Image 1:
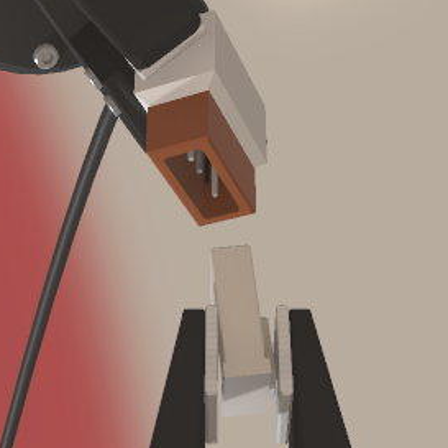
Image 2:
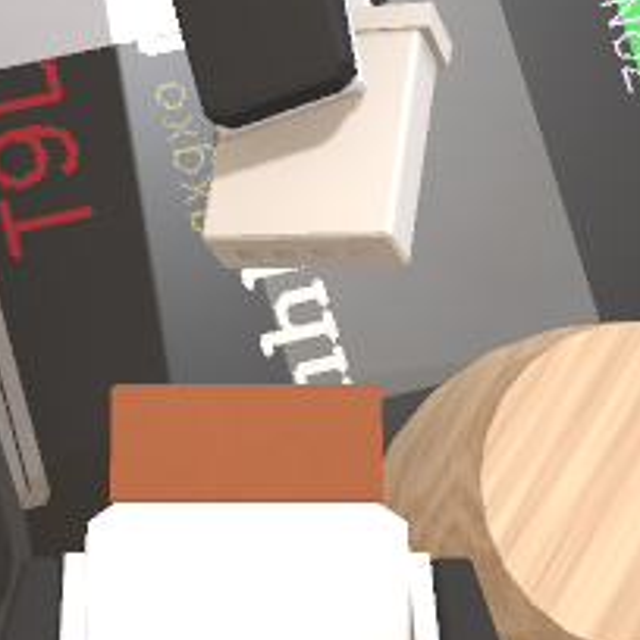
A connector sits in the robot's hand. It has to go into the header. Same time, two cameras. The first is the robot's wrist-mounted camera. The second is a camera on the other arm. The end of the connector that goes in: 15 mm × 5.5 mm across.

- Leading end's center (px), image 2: (304, 253)
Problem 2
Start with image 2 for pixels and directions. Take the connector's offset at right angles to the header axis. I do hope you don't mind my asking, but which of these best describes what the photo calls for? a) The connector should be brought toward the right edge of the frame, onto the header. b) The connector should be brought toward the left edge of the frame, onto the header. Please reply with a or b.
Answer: b
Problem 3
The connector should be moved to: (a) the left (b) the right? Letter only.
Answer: a
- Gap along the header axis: 12.1 mm
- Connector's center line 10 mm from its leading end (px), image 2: (322, 133)
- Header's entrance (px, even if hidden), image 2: (244, 401)
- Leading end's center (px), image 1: (229, 269)
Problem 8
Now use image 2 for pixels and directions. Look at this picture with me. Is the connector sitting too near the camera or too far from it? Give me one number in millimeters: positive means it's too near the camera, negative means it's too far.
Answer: -2.3 mm
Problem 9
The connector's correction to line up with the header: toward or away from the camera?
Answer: Toward
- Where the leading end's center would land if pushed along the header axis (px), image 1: (228, 200)
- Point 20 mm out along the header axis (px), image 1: (202, 305)
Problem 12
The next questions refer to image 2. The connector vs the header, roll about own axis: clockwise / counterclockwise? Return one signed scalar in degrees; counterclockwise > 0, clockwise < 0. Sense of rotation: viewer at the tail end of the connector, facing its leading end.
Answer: -22
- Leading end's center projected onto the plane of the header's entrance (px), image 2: (305, 409)
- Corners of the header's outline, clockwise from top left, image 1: (162, 159), (201, 148), (241, 210), (204, 219)
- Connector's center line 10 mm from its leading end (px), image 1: (237, 335)
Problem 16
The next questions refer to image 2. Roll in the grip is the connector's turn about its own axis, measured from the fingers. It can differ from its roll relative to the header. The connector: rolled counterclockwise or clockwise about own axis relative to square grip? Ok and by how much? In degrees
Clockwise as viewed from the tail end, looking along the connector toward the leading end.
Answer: 0°
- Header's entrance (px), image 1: (203, 185)
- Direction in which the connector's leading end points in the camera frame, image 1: [-0.11, -0.92, 0.38]
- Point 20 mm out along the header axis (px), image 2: (242, 143)
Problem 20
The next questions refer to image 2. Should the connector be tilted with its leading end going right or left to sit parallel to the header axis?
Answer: Right
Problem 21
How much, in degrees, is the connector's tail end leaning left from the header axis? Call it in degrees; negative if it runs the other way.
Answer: -9
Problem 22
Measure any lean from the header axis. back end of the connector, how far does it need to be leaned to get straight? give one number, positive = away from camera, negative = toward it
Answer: -4°
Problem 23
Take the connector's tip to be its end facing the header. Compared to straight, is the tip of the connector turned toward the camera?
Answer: Yes
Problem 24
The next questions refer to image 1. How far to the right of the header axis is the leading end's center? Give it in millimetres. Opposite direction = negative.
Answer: 3.7
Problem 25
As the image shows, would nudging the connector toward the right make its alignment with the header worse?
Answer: Yes
